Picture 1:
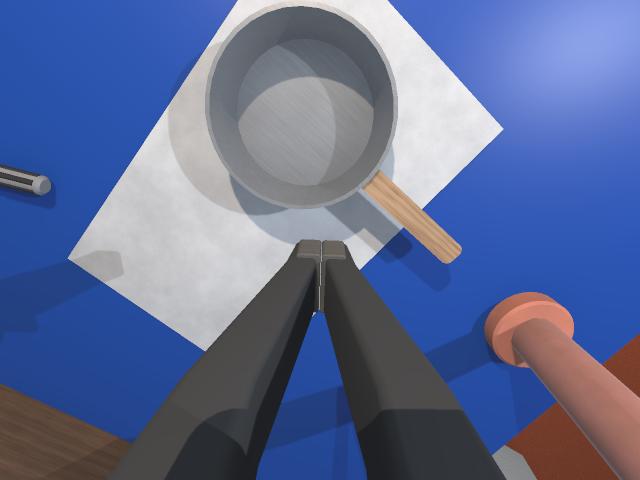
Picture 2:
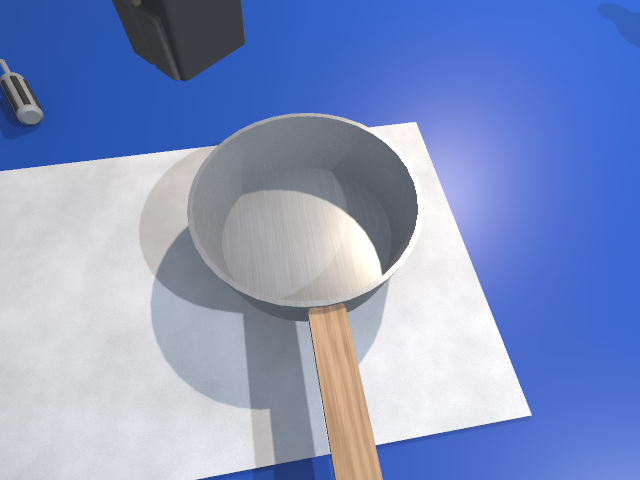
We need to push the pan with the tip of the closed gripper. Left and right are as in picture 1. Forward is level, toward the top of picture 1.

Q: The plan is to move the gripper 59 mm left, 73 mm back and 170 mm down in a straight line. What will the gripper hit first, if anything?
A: Nothing
